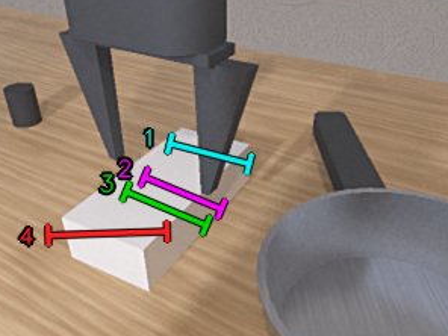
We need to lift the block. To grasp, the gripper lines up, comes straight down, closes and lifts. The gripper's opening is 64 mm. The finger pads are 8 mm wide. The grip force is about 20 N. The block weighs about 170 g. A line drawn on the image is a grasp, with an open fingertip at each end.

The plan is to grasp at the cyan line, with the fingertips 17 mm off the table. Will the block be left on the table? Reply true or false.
false
